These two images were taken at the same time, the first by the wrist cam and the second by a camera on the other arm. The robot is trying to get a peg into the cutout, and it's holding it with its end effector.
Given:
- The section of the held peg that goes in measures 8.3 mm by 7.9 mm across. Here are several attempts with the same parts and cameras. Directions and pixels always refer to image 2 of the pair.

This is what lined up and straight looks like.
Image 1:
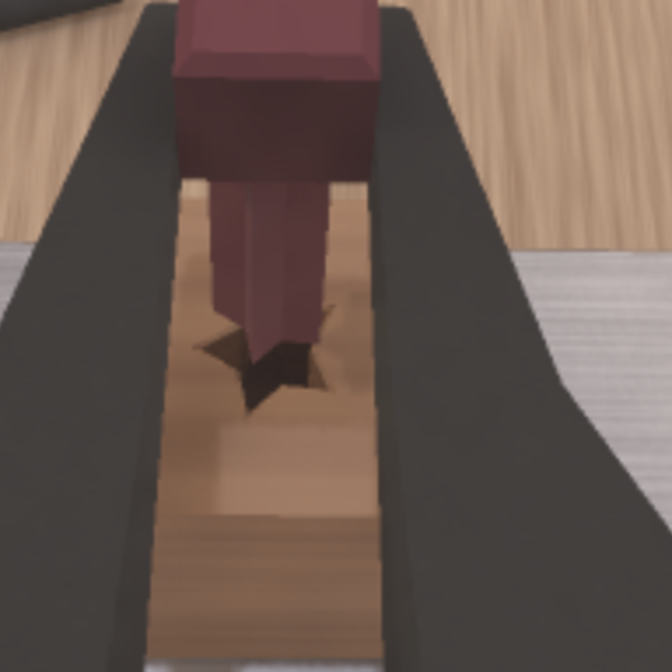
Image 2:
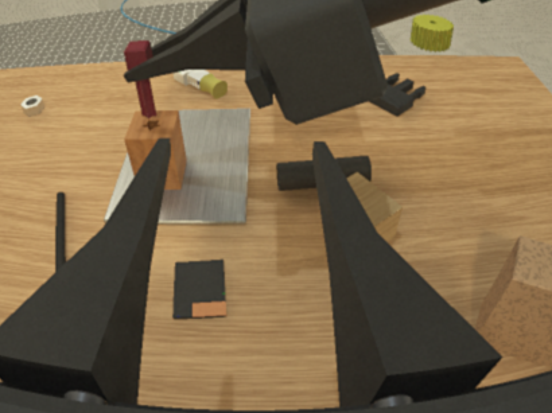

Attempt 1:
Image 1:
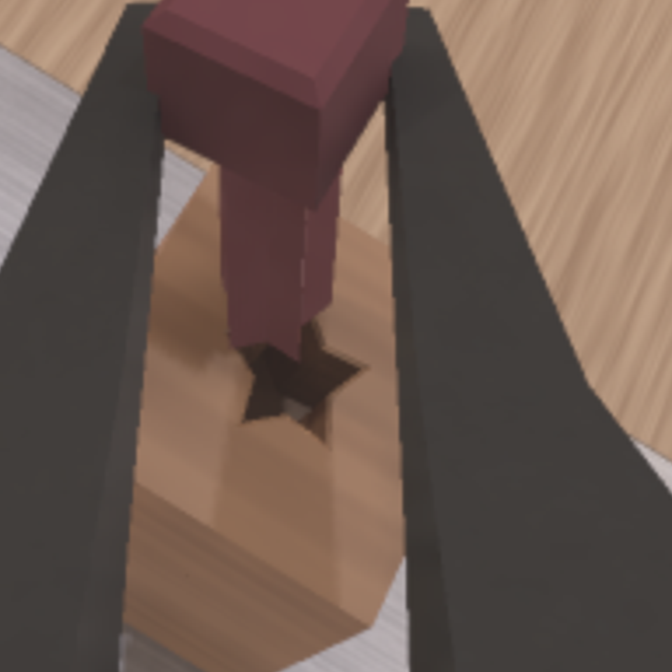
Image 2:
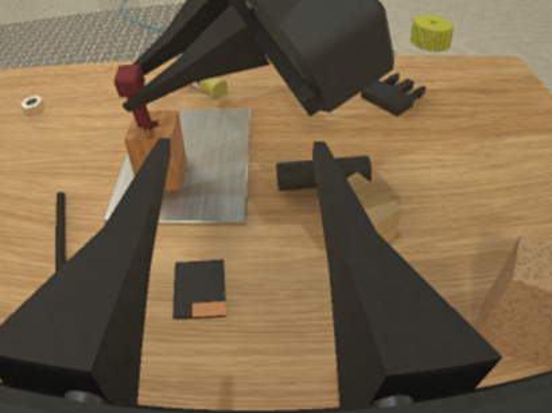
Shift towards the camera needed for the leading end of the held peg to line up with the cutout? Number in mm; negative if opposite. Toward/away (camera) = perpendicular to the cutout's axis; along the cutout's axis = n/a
-3
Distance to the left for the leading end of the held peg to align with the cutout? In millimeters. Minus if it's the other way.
-3
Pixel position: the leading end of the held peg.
(145, 125)
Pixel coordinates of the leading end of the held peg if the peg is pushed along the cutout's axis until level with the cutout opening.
(146, 128)

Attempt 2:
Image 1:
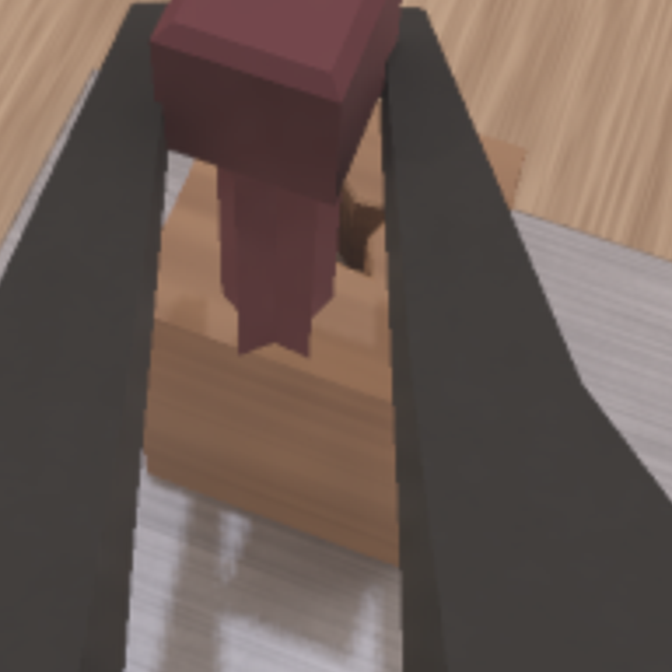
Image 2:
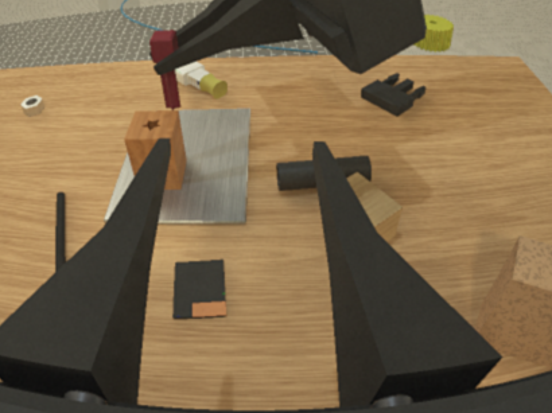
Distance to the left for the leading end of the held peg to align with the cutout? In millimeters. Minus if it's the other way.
13
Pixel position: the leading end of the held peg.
(174, 106)
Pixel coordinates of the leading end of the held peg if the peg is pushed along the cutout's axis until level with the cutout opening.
(176, 123)

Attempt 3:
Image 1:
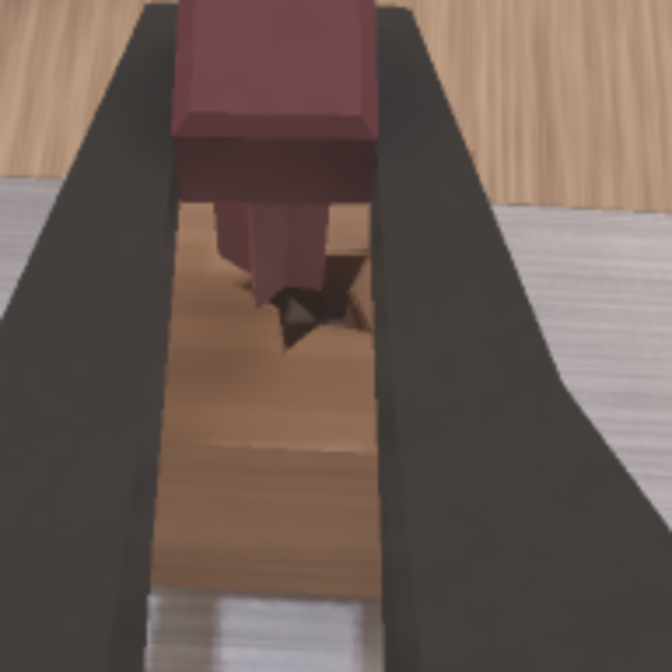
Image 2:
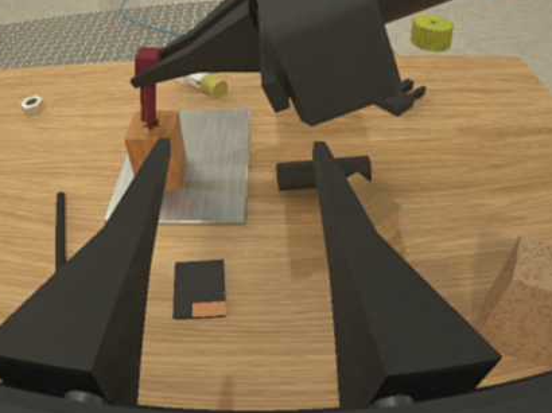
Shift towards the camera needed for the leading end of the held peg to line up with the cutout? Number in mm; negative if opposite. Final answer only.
-3
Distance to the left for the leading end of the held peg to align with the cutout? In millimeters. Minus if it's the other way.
-1
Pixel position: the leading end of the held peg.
(149, 120)
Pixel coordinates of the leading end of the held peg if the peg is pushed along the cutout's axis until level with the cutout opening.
(150, 127)

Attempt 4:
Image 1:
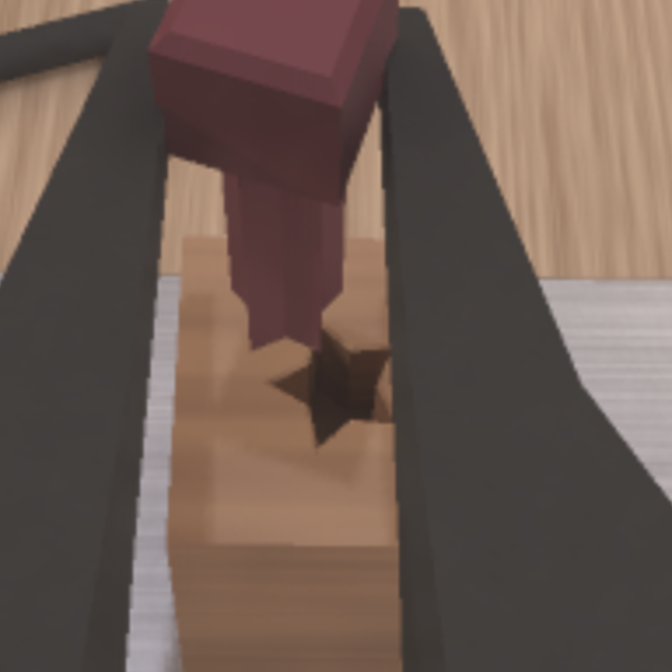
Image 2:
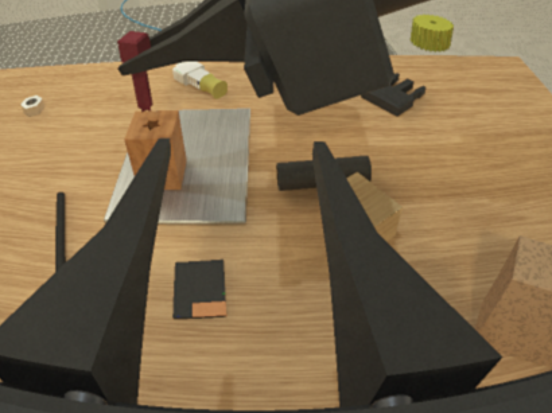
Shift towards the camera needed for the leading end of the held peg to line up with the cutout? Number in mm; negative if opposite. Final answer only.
-4
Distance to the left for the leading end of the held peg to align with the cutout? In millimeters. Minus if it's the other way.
-1
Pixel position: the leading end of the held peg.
(145, 108)
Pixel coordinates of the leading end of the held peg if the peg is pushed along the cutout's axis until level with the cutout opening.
(150, 129)
